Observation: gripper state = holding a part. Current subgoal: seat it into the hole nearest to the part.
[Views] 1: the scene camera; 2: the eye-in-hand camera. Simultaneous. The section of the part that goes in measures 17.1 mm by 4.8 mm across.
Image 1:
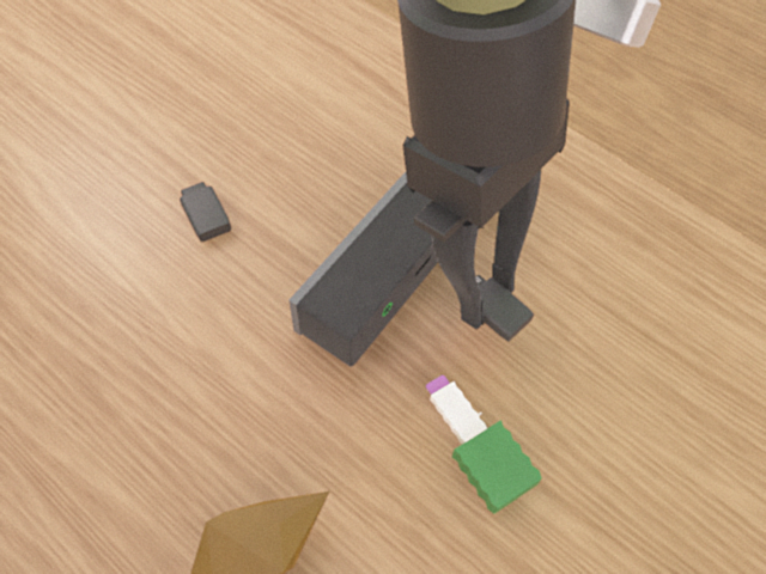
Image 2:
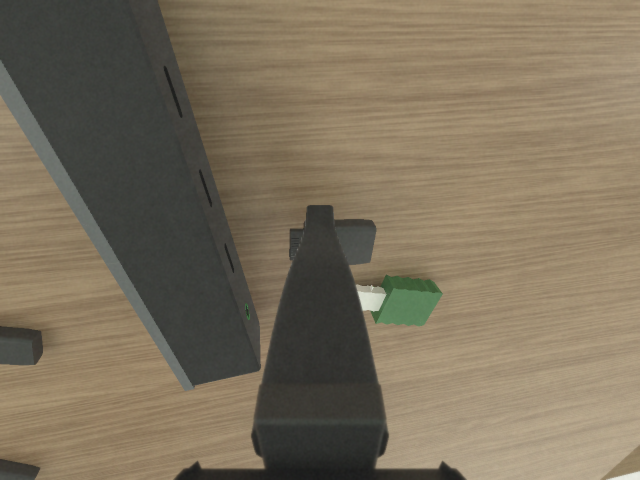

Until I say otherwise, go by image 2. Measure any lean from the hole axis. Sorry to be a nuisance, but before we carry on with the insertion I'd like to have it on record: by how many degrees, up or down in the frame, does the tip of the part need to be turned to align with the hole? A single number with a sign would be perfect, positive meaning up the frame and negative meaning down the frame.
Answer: -8°

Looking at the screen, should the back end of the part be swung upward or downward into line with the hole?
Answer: upward

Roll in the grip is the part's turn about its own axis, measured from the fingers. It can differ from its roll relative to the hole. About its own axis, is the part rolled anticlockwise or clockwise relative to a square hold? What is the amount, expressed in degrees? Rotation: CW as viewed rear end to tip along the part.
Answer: clockwise, 1°

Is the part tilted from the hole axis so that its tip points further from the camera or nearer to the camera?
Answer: nearer

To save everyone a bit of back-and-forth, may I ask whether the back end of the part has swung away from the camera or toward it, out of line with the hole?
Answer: Away

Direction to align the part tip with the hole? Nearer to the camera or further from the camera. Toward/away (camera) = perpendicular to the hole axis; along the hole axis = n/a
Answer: further

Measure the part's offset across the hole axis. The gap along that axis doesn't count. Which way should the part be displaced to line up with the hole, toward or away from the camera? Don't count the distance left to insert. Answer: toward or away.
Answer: away

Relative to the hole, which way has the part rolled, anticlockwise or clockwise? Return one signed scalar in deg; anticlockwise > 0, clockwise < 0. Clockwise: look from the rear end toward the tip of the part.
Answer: 0
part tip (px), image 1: [469, 283]
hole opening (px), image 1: [423, 265]
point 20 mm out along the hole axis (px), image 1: [450, 282]
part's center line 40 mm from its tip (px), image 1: [519, 326]
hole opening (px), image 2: [229, 258]
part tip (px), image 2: [289, 244]
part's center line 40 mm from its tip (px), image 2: [367, 241]
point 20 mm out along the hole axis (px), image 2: [269, 250]
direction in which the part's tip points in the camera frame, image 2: [-0.98, 0.04, -0.19]
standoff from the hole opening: 31 mm
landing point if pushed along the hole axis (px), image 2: [226, 256]
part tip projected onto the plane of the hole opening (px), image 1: [427, 257]
